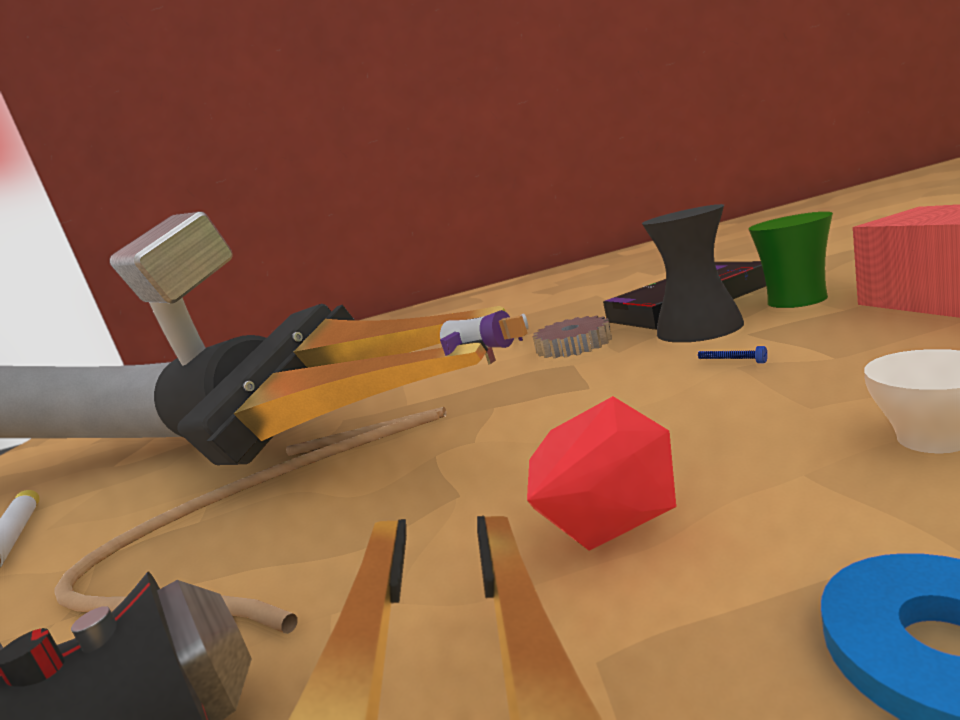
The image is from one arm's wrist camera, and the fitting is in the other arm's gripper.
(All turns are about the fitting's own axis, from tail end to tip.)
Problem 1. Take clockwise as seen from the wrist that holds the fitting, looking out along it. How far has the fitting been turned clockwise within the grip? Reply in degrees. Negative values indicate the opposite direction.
-20
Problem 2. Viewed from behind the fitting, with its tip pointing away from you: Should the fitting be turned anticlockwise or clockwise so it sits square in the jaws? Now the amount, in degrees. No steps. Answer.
20° clockwise
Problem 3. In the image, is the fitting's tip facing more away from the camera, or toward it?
toward
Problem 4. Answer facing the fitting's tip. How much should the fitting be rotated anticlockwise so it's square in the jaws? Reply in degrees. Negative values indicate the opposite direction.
20
